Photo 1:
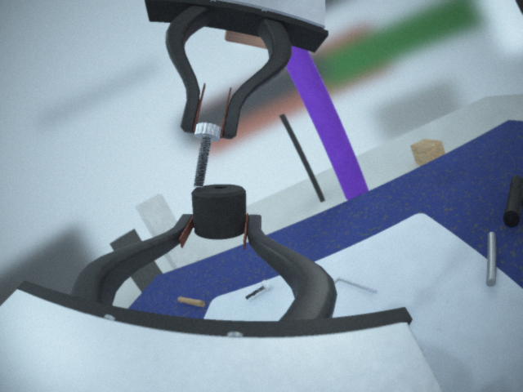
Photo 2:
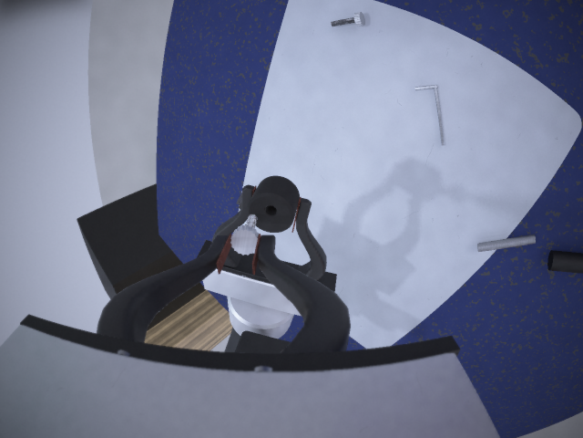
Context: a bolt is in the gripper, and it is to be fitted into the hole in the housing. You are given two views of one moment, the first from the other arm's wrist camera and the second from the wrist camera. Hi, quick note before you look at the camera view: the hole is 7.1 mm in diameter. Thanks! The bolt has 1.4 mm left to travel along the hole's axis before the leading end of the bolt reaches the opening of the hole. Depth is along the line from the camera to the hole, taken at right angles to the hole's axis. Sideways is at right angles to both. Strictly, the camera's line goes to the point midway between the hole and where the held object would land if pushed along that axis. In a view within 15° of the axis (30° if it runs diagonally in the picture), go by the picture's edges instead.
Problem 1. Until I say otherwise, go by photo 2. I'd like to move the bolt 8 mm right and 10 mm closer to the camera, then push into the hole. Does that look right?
No. Swing the bolt's tail end 3° left and 18° farther from the camera, pivoting on its tip. Then make that move, and slide it straight in.
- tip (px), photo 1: [198, 187]
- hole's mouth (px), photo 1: [220, 187]
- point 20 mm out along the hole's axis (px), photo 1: [219, 150]
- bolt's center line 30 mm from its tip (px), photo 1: [207, 133]
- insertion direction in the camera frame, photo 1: [0.00, 0.97, 0.22]
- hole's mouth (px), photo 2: [270, 211]
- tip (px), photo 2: [252, 218]
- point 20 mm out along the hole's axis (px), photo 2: [262, 231]
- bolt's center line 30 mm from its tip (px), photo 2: [245, 239]
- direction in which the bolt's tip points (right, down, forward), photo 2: [-0.01, -0.36, 0.93]
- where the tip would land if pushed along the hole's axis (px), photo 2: [253, 217]
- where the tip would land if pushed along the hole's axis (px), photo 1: [198, 190]

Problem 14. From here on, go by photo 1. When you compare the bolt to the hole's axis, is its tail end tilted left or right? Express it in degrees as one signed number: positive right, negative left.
+11

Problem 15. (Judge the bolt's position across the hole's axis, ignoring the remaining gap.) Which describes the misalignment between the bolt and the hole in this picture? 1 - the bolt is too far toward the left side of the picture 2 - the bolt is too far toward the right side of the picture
1
